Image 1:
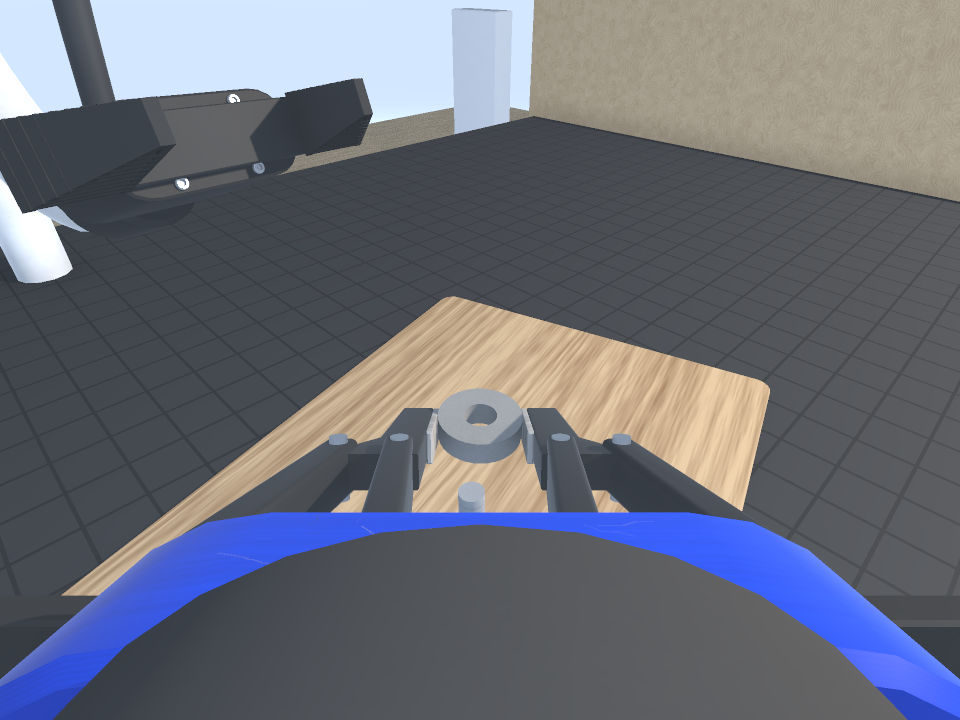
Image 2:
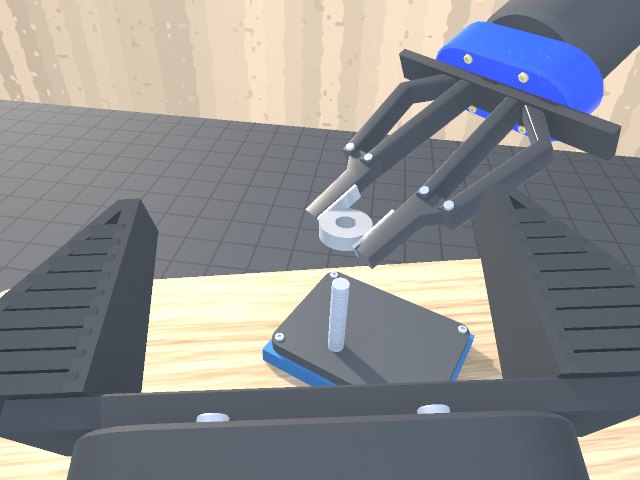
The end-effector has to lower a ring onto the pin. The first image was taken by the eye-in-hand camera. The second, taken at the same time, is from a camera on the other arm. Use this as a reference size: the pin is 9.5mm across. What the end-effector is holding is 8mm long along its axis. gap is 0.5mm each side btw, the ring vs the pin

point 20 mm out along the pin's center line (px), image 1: [471, 449]
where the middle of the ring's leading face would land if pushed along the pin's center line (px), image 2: [341, 278]
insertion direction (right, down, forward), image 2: [-0.03, 0.79, 0.61]
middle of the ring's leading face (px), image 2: [344, 235]
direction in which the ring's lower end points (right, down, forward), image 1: [-0.03, 0.82, 0.58]
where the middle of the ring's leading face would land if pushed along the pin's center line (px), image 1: [479, 497]
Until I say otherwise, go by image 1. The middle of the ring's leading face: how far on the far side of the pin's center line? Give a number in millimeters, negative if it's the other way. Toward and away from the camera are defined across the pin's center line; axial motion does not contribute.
-2.7
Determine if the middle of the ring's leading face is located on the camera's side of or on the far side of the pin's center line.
camera's side
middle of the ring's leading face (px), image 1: [479, 434]
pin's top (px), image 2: [340, 283]
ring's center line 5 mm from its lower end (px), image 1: [480, 422]
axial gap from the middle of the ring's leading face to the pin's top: 29.3 mm
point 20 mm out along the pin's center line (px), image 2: [343, 254]
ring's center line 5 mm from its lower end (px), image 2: [345, 227]
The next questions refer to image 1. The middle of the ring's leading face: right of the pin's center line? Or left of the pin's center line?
right
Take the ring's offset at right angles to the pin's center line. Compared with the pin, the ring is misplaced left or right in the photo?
Right
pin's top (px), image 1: [471, 491]
